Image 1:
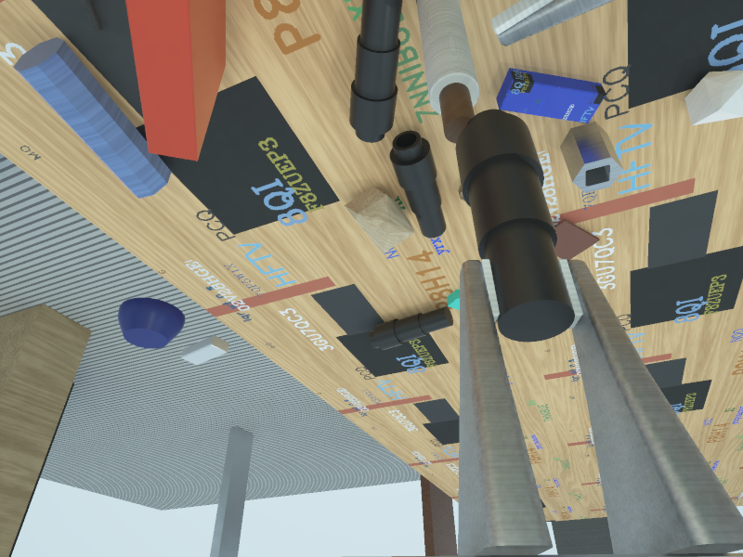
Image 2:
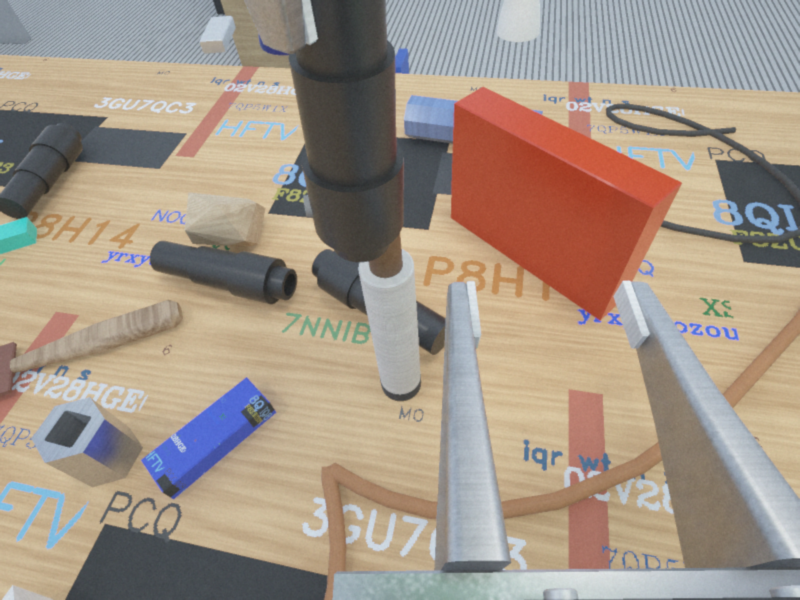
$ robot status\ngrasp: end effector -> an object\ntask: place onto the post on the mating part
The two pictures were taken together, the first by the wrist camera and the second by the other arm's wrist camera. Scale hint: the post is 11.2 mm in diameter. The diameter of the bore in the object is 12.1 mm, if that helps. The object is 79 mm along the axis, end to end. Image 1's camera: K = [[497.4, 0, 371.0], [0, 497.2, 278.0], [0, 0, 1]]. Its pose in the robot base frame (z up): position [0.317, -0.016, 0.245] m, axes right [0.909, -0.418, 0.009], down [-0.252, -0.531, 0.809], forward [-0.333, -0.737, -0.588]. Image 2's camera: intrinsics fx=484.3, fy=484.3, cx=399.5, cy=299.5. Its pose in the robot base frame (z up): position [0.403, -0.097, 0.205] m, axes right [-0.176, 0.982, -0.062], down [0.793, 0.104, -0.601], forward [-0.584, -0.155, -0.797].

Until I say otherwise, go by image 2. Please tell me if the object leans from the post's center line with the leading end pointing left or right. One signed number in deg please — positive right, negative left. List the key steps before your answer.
Leading end at (361, 240)
50 mm back along its center line: (343, 72)
If it were straight, that would be at (330, 70)
The difference has a component of 13.0 px right
At about 4.9 px/mm, that's 13.0 / 4.9 = 2.7 mm
Its rear end leans asin(2.7 / 50) = 3° that way, so its leading end points left
So: -3
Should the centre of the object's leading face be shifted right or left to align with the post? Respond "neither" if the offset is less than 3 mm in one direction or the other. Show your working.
Leading end at (361, 240), post at (380, 221)
Gap along the axis ≈ 0.6 mm
Pushed straight on, it lands at (361, 242)
Its miss has a component of 21.9 px left
Scale that way ≈ 3.41 px/mm
Offset = 21.9 / 3.41 = 6.4 mm
So: Right
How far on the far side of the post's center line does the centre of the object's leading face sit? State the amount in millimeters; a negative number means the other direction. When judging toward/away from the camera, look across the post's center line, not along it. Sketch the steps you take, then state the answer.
Image 2: leading end at (361, 240), post at (380, 221)
Image 1: leading end at (489, 130), post at (460, 130)
Let g be the gap along the axis, d the offset away from image 2's camera, and s the offset to the right in image 2
s ≈ -6.4 mm
In image 2 it looks -4.7 mm out along the axis: 0.73 g + 0.69 d + 0.02 s = -4.7
In image 1 it looks 9.4 mm across the axis (right is positive): -0.89 d - 0.45 s = 9.4
Solving: g = 0.7 mm, d = -7.3 mm
So: -7.3
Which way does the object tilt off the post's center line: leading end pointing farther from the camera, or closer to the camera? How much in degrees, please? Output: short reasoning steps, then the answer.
If it were straight, the object would be seen about 45° from end-on
It's seen about 43° from end-on
Its rear end leans 45 - 43 = 2° closer to the camera, so its leading end points farther from the camera
So: Farther, 2°
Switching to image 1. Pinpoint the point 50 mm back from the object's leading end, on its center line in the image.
(514, 235)
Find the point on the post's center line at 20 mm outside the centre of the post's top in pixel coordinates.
(467, 170)
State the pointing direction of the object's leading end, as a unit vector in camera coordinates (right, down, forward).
[0.01, -0.77, 0.63]
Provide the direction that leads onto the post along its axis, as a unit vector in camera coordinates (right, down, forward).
[-0.01, -0.81, 0.59]
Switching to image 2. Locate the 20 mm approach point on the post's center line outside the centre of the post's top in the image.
(373, 166)
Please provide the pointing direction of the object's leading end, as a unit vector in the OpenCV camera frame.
[0.01, 0.59, 0.81]
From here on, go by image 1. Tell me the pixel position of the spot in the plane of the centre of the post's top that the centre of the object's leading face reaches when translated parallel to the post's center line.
(488, 129)
